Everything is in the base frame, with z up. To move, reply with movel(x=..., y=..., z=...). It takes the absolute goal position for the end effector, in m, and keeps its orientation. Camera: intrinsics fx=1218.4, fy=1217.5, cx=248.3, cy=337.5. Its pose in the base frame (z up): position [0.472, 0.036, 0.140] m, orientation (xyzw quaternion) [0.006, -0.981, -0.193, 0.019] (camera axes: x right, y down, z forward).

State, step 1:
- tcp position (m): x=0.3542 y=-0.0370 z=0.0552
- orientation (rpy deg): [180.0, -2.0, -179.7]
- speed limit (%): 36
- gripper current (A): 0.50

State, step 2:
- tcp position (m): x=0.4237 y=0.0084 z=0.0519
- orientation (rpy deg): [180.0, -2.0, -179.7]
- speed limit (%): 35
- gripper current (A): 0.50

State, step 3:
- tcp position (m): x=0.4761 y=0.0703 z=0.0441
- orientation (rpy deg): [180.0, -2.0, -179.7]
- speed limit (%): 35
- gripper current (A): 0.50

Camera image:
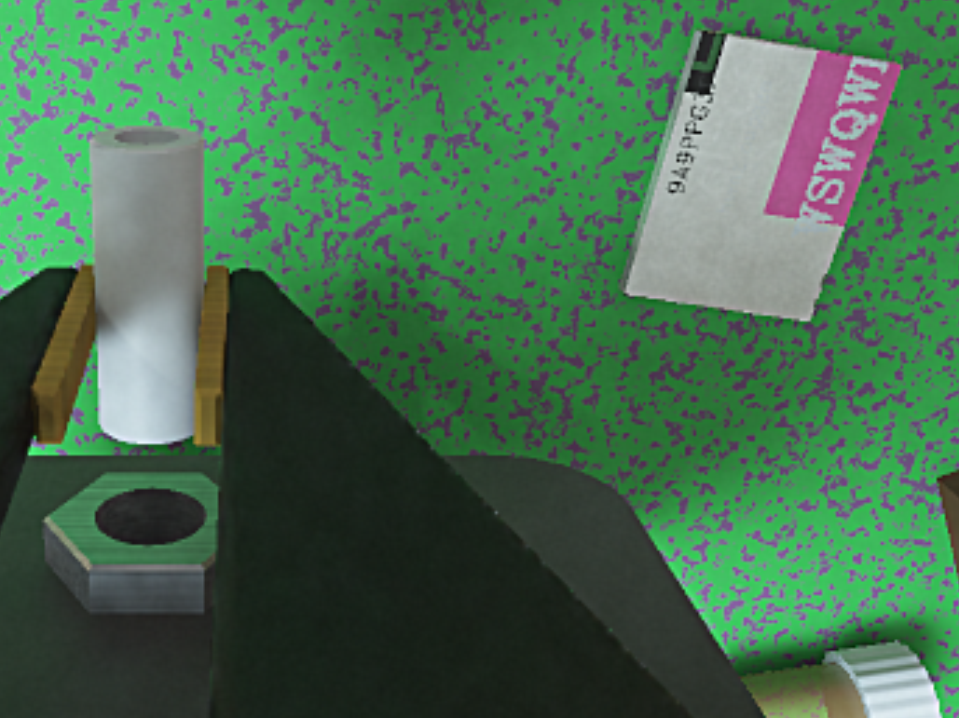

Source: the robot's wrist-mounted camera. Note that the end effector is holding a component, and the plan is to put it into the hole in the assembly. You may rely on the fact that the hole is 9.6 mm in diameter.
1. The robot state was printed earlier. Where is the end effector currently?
x=0.4761 y=0.0703 z=0.0441
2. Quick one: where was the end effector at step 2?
x=0.4237 y=0.0084 z=0.0519
